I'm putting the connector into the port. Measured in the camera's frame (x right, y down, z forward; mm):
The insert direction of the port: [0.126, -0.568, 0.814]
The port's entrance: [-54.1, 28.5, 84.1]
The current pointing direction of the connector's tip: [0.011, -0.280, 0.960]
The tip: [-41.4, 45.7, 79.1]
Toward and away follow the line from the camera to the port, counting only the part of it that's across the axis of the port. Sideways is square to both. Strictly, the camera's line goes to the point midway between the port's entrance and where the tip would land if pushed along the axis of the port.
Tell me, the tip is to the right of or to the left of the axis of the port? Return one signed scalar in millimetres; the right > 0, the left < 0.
18
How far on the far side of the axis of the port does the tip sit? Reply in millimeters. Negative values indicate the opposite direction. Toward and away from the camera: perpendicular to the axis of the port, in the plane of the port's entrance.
1
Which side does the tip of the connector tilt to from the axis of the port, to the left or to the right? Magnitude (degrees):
Right, 5°
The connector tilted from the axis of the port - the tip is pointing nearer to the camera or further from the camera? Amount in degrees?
Further, 19°
